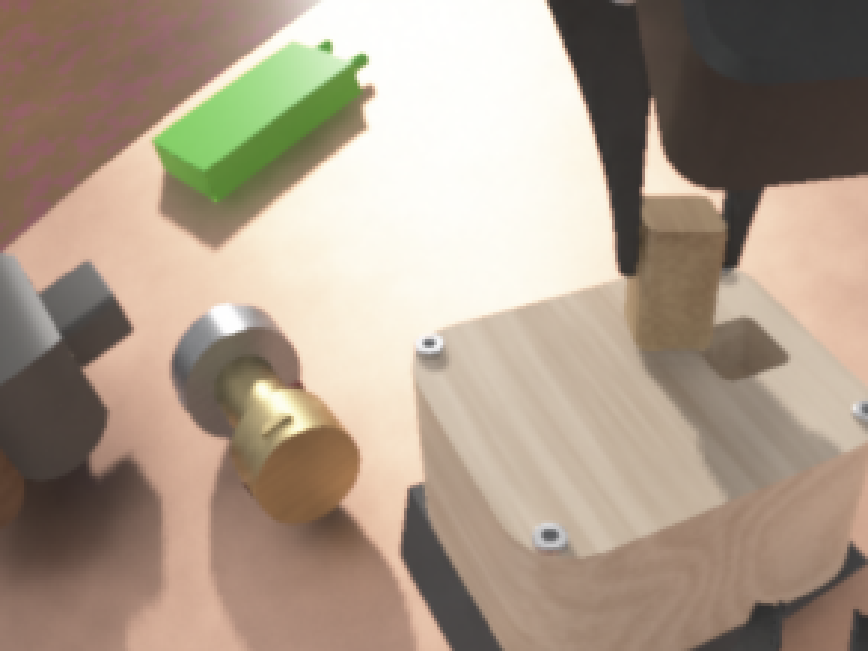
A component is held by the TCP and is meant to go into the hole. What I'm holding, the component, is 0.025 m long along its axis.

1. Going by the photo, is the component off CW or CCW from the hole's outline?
It's off 19° CW.
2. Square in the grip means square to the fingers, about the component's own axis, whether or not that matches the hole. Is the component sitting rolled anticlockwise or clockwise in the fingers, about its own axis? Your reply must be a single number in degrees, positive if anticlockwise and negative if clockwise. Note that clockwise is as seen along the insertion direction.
1
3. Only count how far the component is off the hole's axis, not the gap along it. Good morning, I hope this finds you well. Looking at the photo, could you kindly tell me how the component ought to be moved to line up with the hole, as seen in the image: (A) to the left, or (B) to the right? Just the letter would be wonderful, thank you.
B
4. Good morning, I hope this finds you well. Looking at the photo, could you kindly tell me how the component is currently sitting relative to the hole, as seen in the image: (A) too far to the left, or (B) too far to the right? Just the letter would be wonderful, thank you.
A
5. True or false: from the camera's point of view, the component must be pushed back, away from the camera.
False
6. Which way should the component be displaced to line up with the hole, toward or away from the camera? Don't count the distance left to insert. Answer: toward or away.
toward
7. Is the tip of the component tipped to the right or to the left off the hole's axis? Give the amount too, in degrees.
0°
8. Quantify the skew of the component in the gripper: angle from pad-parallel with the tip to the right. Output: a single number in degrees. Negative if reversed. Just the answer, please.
-5
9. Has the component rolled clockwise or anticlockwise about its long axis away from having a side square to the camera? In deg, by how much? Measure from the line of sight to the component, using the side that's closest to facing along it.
anticlockwise, 16°
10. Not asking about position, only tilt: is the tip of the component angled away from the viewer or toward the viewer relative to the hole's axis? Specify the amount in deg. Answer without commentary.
toward, 7°
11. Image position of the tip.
(667, 328)
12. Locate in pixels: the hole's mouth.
(738, 347)
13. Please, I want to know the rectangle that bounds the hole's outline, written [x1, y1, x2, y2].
[682, 314, 795, 384]
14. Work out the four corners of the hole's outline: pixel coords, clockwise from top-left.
(682, 335), (749, 314), (795, 360), (727, 384)
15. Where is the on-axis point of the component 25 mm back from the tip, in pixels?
(680, 213)
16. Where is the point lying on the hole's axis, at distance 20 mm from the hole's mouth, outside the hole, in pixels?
(751, 264)
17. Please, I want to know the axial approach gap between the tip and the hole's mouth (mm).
1 mm
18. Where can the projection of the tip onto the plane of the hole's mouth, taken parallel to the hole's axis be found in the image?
(666, 333)
